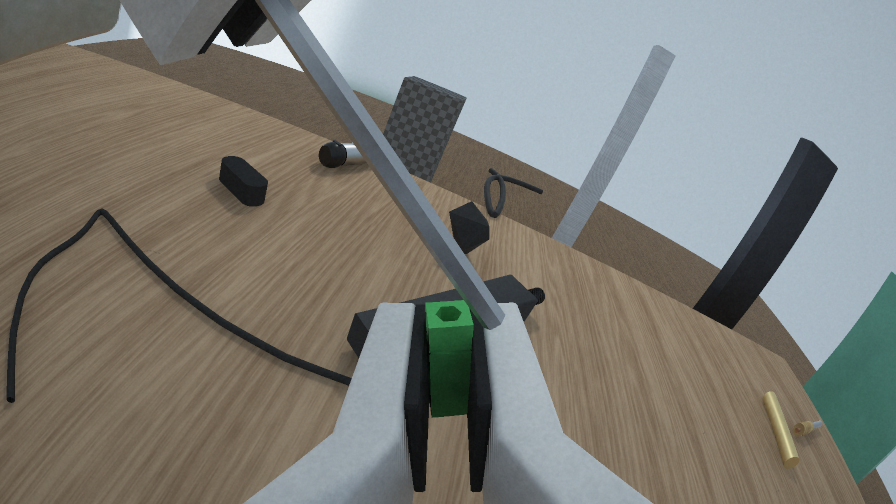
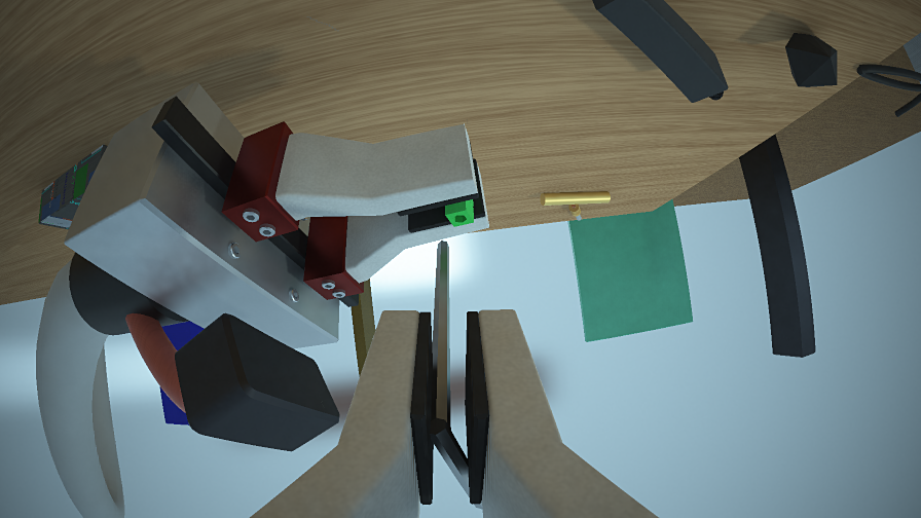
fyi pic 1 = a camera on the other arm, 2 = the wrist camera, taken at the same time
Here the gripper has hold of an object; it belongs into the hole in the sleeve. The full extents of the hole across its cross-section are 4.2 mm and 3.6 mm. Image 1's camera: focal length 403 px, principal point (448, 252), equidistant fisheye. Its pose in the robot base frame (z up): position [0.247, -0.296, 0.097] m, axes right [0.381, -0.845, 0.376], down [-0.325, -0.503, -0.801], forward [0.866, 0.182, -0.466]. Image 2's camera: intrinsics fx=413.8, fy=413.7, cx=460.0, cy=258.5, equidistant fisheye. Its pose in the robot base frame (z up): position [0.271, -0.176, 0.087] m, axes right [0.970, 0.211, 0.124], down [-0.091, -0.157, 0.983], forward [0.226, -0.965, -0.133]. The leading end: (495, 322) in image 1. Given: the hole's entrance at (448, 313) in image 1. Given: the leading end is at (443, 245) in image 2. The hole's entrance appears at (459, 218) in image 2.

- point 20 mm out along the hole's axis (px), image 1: (450, 195)
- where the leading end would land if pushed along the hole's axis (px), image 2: (443, 233)
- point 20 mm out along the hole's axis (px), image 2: (461, 281)
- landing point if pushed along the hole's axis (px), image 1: (492, 343)
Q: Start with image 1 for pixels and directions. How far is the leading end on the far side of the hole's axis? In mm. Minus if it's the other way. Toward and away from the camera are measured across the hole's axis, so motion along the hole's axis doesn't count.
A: -6.3
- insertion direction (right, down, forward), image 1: [-0.01, 0.85, 0.52]
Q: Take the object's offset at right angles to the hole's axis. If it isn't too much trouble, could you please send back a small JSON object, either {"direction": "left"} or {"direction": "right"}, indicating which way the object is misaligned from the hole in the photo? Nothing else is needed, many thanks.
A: {"direction": "right"}
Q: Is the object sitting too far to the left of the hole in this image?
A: No
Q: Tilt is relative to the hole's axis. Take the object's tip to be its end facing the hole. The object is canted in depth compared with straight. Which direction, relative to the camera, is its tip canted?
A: Toward the camera
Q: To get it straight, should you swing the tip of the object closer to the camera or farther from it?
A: farther
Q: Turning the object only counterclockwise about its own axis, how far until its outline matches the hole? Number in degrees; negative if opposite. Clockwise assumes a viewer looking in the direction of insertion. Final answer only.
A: 3
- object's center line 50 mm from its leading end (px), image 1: (278, 9)
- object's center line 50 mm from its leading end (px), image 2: (441, 353)
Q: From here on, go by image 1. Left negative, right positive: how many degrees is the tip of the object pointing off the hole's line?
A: 34°
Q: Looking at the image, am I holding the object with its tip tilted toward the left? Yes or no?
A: No
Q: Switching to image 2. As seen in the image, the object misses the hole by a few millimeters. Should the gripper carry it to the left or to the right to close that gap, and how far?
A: To the right, 5.0 mm
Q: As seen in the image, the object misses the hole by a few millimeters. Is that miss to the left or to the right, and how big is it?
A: To the left, 5.0 mm
